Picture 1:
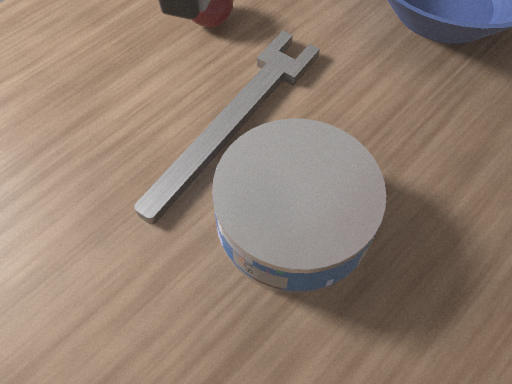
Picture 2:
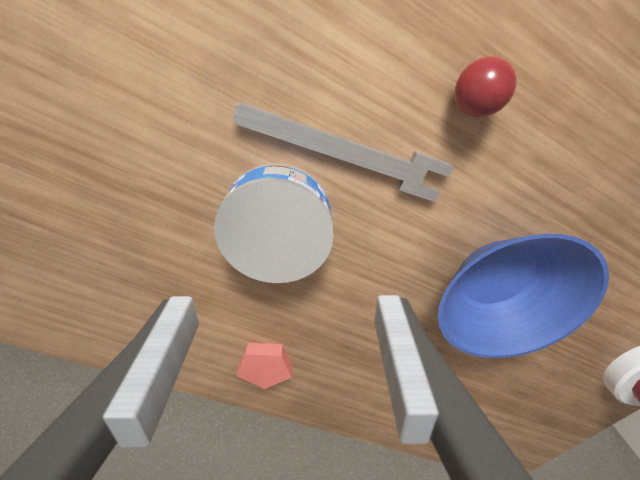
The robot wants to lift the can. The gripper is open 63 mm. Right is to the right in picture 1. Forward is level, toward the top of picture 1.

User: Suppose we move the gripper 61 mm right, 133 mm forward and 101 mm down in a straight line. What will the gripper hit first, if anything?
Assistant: Nothing
